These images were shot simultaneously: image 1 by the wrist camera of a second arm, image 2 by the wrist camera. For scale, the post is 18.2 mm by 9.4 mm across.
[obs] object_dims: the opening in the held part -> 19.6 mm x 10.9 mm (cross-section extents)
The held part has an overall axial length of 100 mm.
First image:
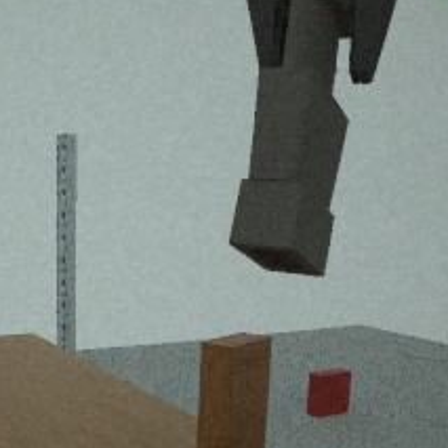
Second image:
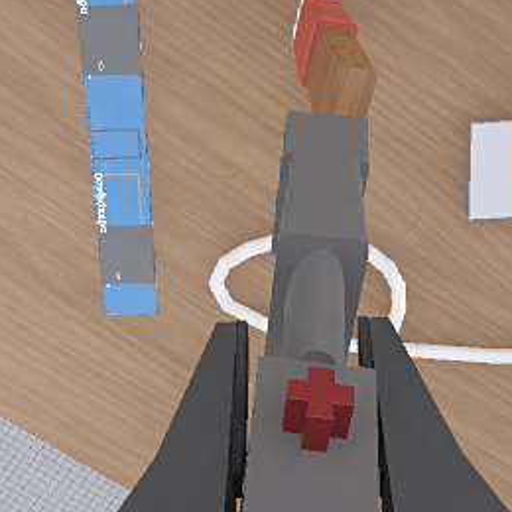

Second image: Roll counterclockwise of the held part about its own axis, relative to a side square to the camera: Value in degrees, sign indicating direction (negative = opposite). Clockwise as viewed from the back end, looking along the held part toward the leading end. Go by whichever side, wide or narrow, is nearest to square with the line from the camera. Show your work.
Across its leading end, its midline runs from (280, 160) to (360, 169)
Square to the camera, that would run from (280, 163) to (360, 166)
So it's rolled about 5° clockwise
Answer: -5
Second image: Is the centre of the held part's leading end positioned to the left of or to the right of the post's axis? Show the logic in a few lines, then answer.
Leading end at (320, 164), post at (347, 108)
Gap along the axis ≈ 18.9 mm
Pushed straight on, it lands at (315, 142)
Its miss has a component of 30.7 px left
Scale that way ≈ 4.34 px/mm
Offset = 30.7 / 4.34 = 7.1 mm
Answer: Left
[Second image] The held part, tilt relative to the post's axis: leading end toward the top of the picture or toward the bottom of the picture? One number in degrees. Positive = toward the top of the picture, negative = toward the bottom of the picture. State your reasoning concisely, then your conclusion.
Leading end at (320, 164)
50 mm back along its center line: (312, 327)
If it were straight, that would be at (337, 248)
The difference has a component of 85.3 px toward the bottom of the picture
At about 5.36 px/mm, that's 85.3 / 5.36 = 15.9 mm
Its back end leans asin(15.9 / 50) = 19° that way, so its leading end points toward the top of the picture
Answer: +19
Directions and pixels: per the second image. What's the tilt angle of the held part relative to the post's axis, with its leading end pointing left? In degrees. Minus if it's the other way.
-4
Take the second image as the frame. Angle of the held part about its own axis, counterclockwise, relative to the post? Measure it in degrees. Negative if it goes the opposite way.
+8
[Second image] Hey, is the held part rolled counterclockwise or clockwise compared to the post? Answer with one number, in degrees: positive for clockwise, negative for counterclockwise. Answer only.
-8
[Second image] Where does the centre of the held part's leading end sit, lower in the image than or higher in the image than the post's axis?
Lower
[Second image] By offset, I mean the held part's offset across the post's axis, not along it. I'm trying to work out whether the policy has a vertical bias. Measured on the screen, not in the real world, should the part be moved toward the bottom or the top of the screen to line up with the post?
Top
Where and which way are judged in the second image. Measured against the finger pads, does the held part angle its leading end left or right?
Right
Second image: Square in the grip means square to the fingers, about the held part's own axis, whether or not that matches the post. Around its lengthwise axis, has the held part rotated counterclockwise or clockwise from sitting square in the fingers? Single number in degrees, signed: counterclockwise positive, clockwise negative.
-8
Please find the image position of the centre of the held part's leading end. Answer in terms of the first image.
(278, 261)
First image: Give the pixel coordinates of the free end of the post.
(237, 339)
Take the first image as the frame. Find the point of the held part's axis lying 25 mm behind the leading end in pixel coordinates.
(295, 166)
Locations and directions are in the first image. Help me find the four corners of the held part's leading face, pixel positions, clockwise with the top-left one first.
(226, 242), (292, 249), (325, 277), (265, 270)
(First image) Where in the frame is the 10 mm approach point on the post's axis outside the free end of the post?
(239, 298)
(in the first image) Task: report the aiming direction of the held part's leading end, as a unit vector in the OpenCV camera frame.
[-0.24, 0.96, -0.12]
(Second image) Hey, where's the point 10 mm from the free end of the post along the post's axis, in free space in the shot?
(351, 118)
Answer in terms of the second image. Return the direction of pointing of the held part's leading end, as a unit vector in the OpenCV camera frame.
[0.11, -0.66, 0.75]
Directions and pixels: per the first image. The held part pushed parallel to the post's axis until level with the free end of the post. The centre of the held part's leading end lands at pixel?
(275, 336)
